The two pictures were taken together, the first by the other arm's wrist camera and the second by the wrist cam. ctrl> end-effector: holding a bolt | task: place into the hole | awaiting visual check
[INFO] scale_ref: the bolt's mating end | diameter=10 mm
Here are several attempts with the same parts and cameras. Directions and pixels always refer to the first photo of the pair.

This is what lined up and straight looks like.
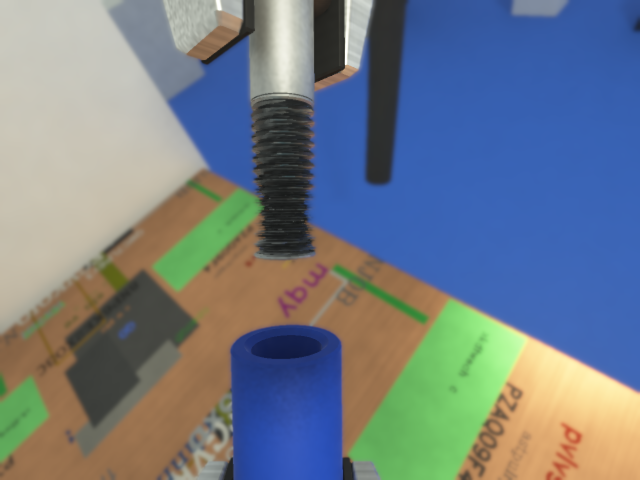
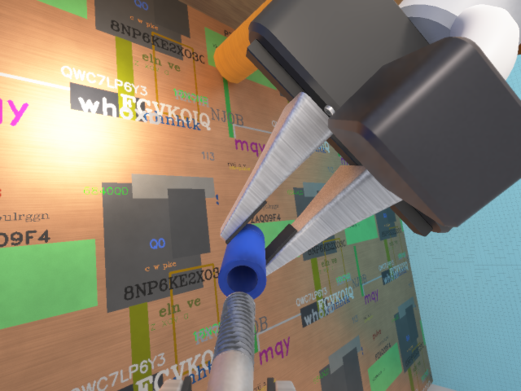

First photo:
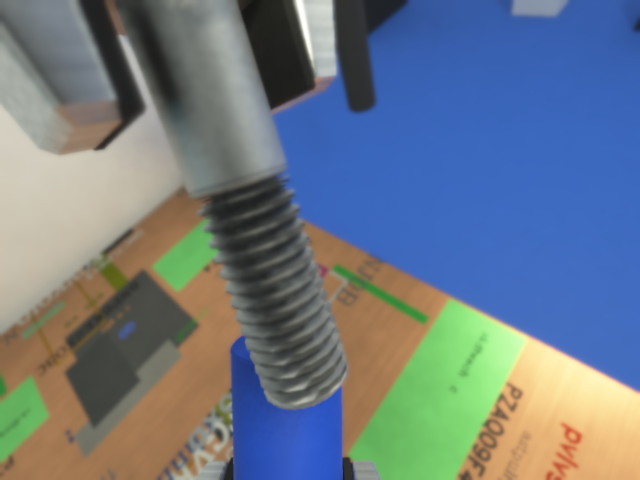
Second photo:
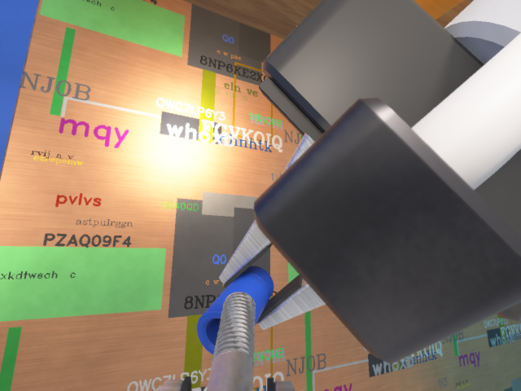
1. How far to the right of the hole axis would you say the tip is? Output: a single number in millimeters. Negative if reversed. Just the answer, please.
3
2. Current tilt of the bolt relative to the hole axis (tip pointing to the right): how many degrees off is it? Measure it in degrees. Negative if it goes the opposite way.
16.3
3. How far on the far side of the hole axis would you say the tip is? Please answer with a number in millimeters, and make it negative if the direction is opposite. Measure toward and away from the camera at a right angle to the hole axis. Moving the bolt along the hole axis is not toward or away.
-16
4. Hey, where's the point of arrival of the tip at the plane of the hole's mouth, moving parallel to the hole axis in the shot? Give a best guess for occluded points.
(307, 392)
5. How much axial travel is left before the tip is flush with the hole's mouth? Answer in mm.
2 mm

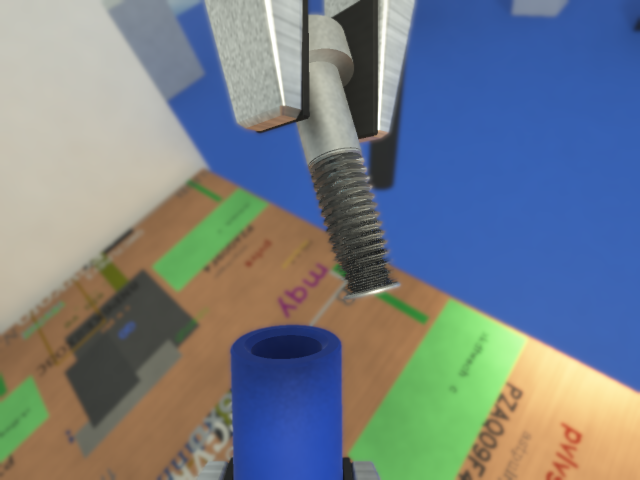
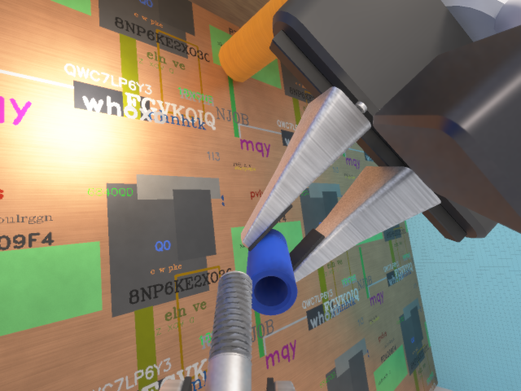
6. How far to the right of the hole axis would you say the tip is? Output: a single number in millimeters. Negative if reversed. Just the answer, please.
14
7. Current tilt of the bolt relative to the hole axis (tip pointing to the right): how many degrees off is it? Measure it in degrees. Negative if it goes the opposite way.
14.2
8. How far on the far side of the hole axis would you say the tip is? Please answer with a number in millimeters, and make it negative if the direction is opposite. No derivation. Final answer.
2
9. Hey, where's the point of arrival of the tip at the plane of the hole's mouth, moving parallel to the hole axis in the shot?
(372, 337)
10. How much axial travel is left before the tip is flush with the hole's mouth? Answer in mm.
7 mm

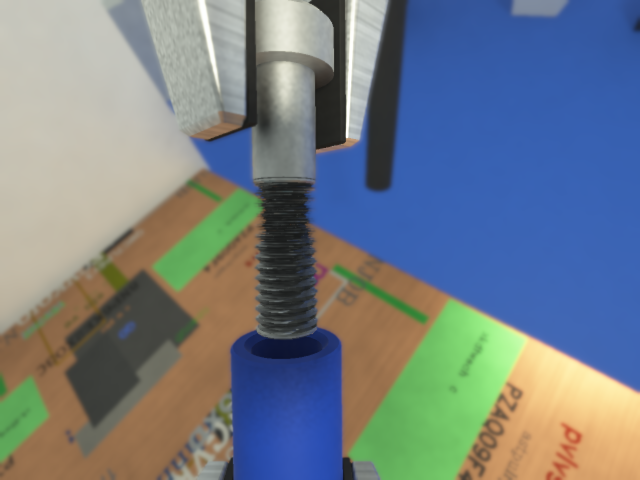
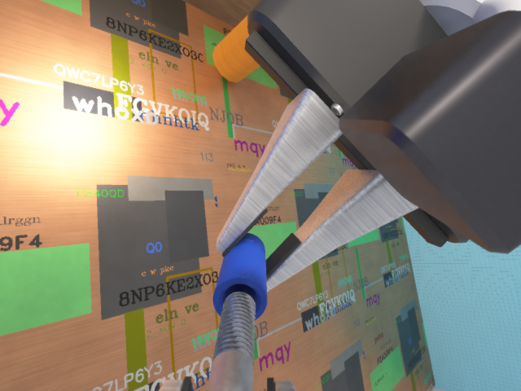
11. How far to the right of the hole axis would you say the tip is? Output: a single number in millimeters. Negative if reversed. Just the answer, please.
0
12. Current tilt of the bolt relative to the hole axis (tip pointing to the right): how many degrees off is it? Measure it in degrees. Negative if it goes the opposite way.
0.0
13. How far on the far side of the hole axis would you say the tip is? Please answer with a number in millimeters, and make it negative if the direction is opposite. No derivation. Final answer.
0
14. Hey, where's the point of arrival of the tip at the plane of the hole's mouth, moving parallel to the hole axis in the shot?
(287, 341)
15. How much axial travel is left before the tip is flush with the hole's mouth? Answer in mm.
2 mm

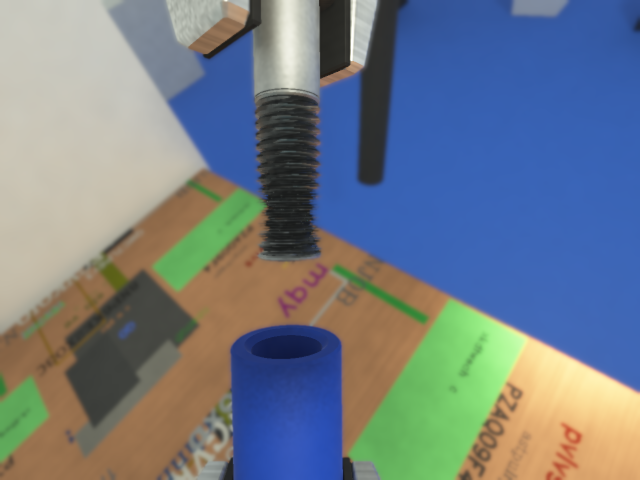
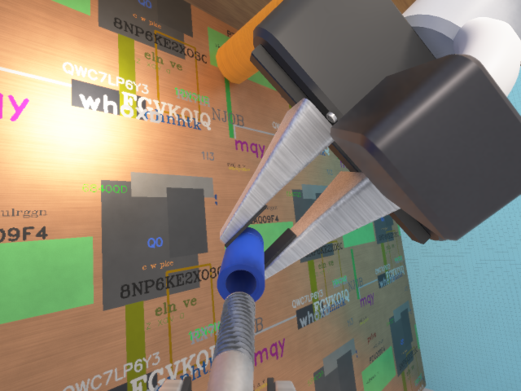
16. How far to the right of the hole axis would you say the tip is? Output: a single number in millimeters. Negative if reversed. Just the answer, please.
1
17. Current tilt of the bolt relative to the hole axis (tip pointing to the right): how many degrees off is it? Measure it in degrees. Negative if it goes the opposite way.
0.0
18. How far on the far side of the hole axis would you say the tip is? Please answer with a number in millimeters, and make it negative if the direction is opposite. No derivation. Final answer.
-2
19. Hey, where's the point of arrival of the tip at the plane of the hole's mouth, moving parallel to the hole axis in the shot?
(291, 345)
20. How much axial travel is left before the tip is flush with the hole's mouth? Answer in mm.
14 mm

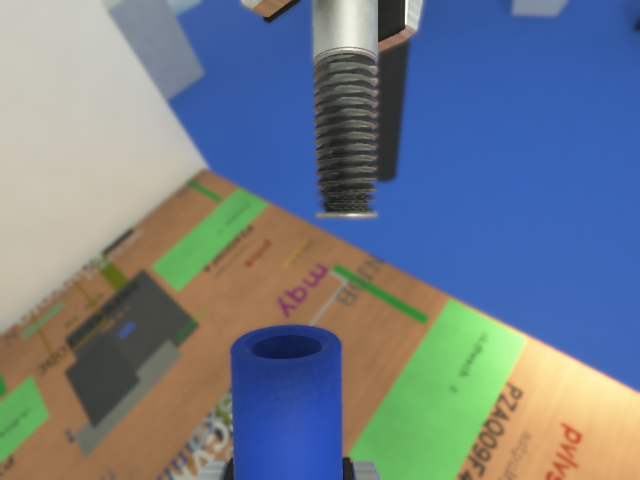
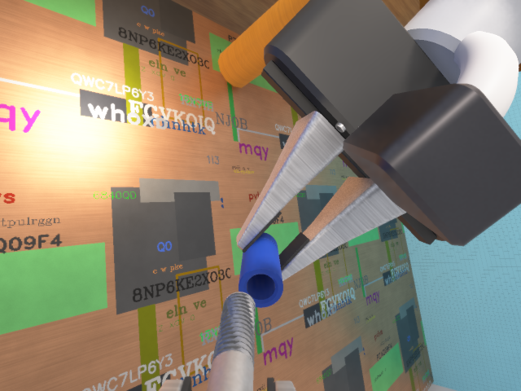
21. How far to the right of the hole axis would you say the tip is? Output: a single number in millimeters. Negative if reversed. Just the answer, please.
10
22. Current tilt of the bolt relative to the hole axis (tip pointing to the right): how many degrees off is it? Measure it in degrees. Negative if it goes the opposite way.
0.0
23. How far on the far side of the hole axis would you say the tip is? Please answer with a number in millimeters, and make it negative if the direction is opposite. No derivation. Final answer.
0
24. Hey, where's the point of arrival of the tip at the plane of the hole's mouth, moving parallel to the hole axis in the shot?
(347, 341)
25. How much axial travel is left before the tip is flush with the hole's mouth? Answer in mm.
19 mm
